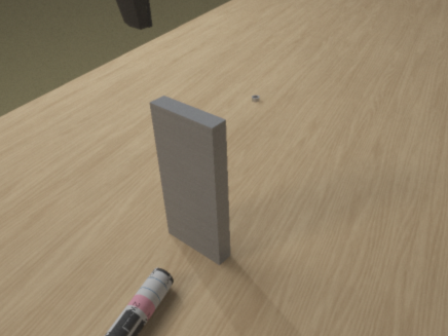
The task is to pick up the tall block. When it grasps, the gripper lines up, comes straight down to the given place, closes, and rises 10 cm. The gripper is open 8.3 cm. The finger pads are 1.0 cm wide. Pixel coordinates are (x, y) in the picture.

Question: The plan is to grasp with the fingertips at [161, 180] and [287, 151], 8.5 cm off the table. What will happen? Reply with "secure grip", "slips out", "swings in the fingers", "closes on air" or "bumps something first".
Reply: slips out
